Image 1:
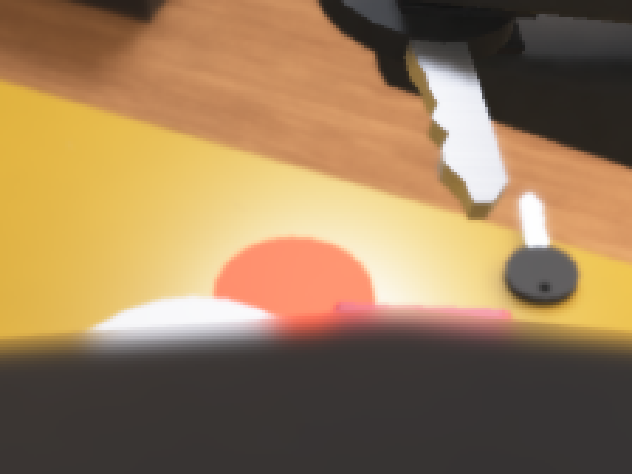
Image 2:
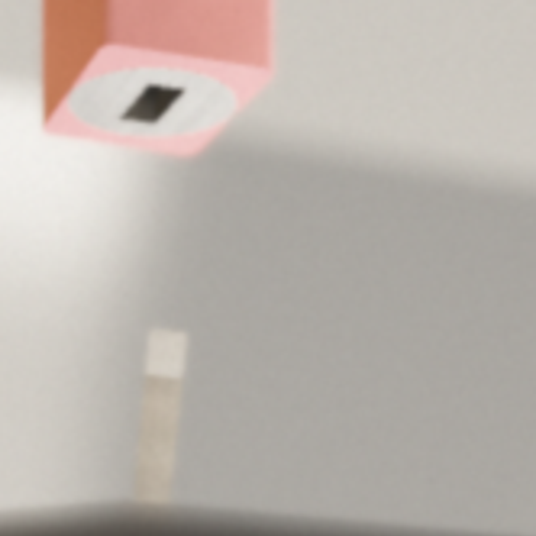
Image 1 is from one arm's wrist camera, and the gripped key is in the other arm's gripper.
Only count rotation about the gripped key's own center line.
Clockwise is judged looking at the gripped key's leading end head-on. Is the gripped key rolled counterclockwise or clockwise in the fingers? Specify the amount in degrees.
0.8 degrees clockwise
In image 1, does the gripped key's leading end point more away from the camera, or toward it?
toward
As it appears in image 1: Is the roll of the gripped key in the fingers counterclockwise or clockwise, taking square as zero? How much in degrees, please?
0.8 degrees clockwise
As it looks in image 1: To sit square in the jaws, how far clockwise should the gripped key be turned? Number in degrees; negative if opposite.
-0.8
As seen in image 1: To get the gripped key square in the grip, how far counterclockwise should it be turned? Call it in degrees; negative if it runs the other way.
0.8
